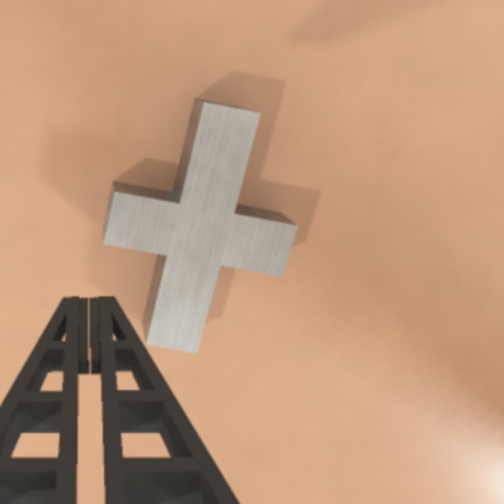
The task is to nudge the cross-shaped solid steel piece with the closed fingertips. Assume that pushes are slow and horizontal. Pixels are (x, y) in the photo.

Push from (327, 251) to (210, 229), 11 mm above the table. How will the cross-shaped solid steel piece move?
It slides along with almost no turn.

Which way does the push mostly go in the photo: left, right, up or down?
left
